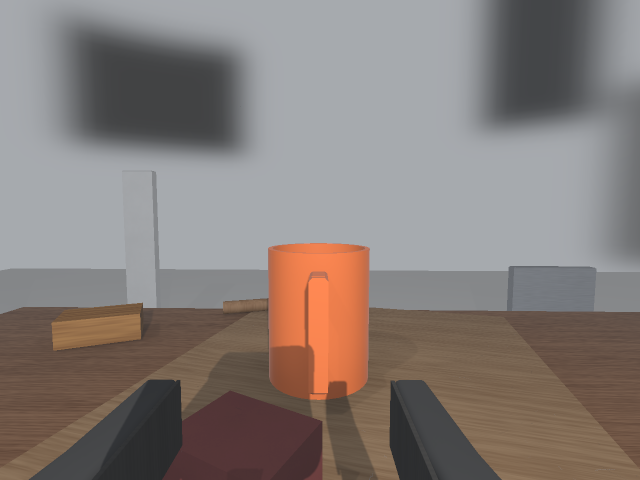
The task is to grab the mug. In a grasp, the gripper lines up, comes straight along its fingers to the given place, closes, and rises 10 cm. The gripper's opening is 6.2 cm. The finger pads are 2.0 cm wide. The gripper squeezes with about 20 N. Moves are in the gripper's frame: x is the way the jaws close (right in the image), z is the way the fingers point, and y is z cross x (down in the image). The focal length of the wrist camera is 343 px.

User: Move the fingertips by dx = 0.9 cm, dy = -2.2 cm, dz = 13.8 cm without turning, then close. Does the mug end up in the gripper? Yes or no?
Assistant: Yes
